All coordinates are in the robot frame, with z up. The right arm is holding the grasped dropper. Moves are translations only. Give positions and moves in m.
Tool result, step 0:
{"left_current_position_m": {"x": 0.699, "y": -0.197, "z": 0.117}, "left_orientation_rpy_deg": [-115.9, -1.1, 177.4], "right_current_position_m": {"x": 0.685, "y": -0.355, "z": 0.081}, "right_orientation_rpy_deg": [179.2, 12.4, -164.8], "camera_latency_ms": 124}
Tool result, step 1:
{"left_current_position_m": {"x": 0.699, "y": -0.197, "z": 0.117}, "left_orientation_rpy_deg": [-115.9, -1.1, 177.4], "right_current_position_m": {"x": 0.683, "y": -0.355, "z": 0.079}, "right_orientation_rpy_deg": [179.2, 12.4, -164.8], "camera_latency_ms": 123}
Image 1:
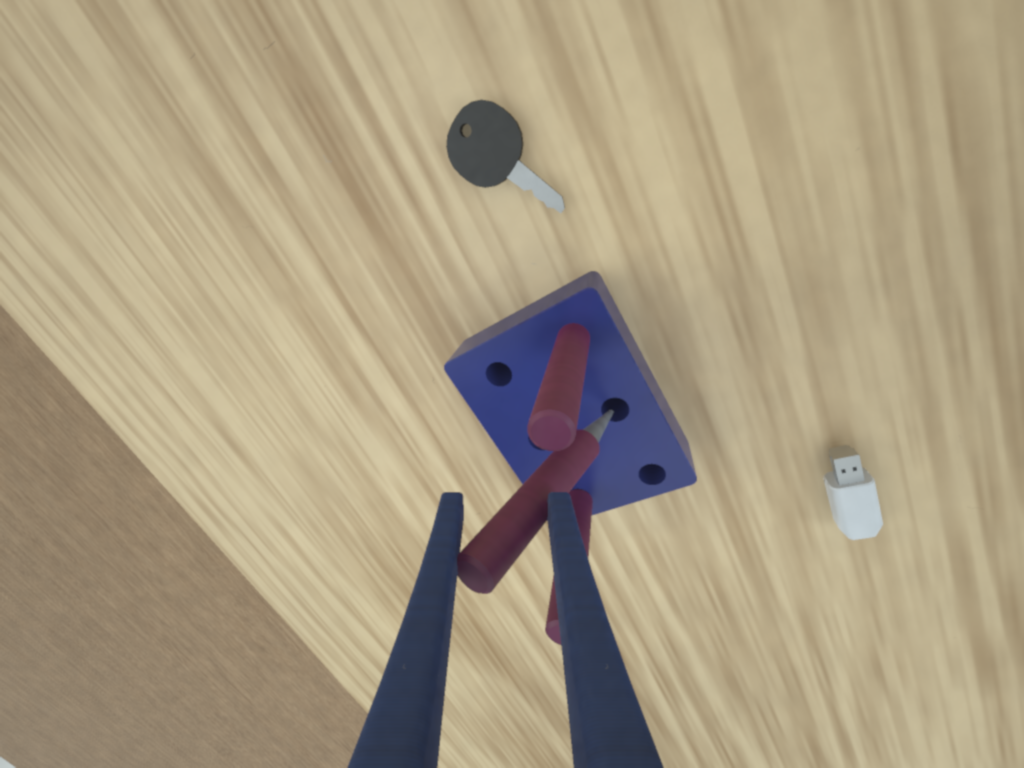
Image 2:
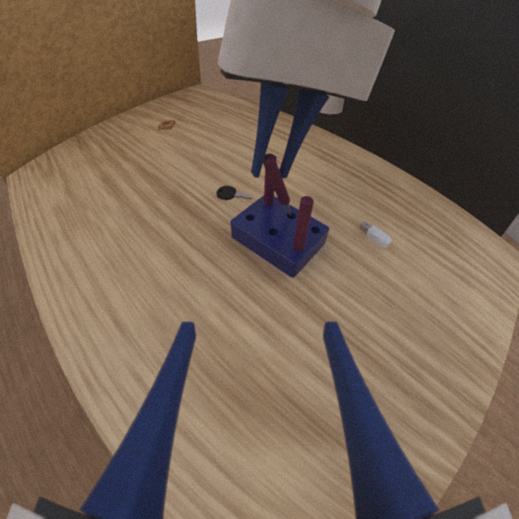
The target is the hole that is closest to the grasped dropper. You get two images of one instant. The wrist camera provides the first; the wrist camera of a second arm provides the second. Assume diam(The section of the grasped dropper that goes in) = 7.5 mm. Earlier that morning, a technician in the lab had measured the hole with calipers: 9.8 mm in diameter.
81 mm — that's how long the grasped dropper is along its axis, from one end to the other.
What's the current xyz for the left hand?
{"x": 0.699, "y": -0.197, "z": 0.117}
